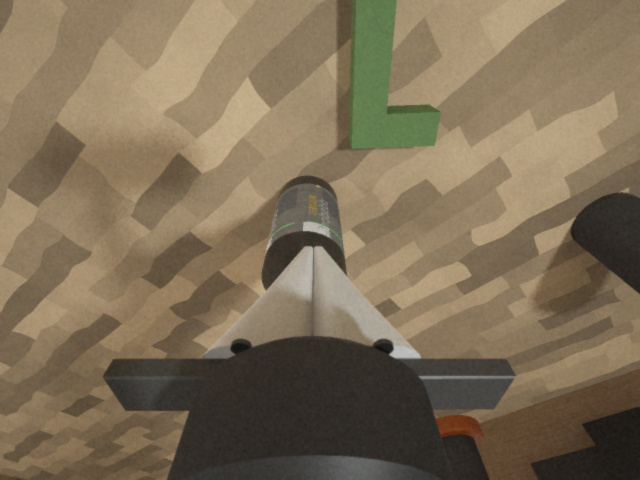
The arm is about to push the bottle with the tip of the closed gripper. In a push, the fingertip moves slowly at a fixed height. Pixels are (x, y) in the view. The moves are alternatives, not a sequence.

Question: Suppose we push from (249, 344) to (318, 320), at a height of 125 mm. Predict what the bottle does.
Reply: It starts to tip over.

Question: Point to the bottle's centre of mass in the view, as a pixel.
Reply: (306, 243)

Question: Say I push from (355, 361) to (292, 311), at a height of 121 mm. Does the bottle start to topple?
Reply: Yes
